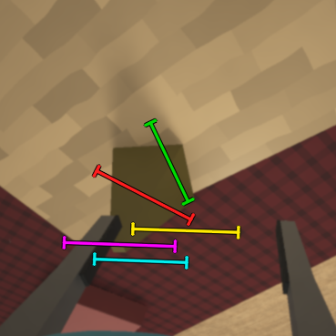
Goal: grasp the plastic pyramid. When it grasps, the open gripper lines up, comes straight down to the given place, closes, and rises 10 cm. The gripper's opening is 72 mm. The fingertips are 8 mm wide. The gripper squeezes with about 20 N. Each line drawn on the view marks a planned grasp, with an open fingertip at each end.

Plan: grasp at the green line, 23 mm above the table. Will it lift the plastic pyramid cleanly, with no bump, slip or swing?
No.
